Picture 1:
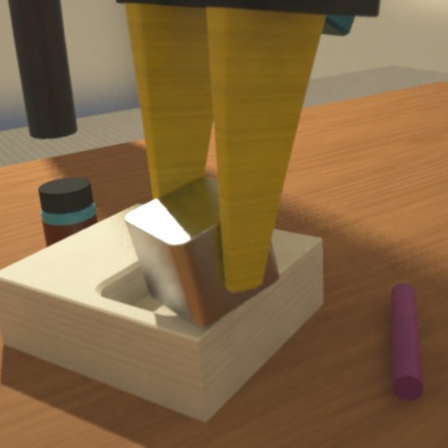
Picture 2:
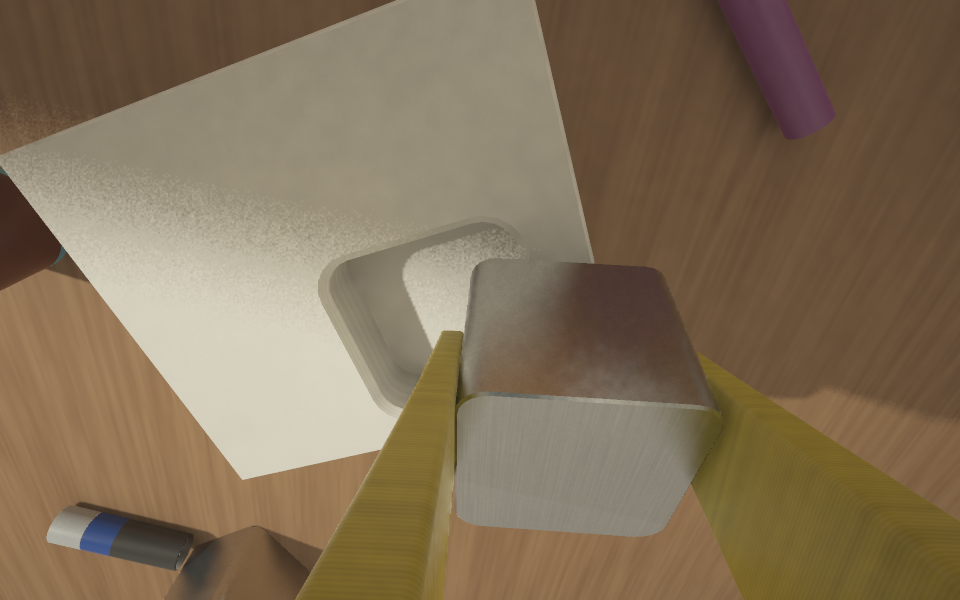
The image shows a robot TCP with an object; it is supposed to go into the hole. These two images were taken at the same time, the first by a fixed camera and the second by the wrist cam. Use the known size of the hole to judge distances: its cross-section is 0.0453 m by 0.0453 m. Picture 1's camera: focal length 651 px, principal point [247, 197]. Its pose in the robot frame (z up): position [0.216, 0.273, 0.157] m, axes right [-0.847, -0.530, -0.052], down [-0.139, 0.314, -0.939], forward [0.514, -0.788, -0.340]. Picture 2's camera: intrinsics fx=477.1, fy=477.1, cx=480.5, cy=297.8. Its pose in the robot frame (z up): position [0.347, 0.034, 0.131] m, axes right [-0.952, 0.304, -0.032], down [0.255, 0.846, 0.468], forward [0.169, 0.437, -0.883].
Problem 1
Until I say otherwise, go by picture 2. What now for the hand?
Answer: Tilt the object's back end 11° closer to the camera, pivoting on its leading end. Turn it 20° counterclockwise, as seen from its back end. Move the object 26.5 mm left and 2.5 mm farther from the camera. Then push it straight in.
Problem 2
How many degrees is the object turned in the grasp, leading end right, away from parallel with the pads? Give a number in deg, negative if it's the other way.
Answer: 1
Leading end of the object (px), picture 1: [213, 285]
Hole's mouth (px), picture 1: [170, 279]
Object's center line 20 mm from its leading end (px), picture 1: [201, 241]
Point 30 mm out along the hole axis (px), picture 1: [163, 211]
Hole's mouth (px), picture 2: [442, 330]
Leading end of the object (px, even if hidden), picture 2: [557, 334]
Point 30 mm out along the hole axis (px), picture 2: [426, 417]
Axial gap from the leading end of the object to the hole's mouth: 5.6 mm
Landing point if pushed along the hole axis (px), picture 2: [555, 321]
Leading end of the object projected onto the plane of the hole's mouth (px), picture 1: [214, 298]
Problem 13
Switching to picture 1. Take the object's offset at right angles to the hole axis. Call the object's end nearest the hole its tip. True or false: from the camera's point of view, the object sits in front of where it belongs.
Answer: True
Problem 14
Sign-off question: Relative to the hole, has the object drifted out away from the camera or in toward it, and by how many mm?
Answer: In toward the camera, 20.5 mm
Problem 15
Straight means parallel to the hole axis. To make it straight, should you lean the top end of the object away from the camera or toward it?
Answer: away
